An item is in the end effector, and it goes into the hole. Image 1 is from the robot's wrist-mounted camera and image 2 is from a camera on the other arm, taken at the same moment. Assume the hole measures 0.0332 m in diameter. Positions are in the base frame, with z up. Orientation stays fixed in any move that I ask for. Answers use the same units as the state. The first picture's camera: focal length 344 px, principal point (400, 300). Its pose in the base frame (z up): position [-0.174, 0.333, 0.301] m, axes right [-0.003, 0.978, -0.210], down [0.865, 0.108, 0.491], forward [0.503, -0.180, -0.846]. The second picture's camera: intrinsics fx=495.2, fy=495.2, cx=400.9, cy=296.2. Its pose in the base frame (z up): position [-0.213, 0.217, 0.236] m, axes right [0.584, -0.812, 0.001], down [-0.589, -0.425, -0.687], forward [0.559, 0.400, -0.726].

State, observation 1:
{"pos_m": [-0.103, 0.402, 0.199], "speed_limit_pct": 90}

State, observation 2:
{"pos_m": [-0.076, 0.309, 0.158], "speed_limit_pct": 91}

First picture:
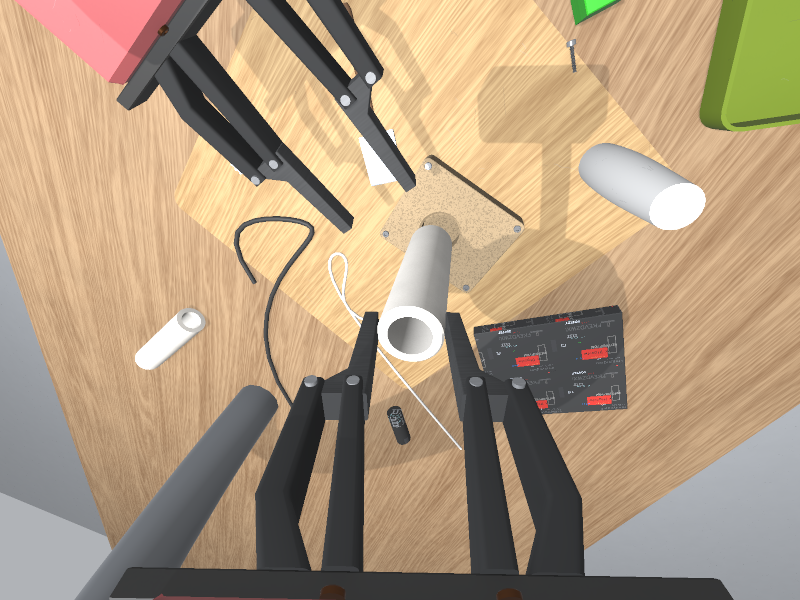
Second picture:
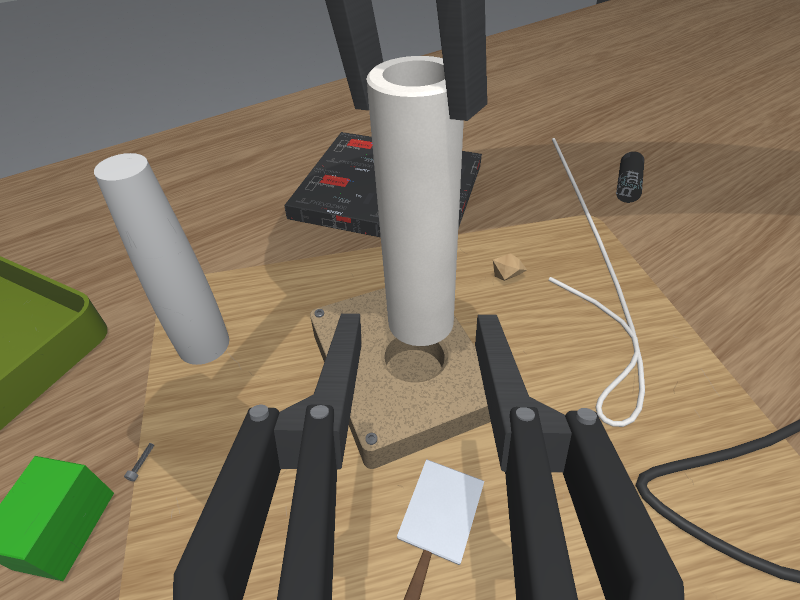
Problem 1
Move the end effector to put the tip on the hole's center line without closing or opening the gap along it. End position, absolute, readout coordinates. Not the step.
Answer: [-0.076, 0.312, 0.158]

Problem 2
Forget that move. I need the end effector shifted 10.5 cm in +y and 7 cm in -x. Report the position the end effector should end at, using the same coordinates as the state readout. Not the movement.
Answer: [-0.146, 0.414, 0.158]

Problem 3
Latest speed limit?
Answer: 91%
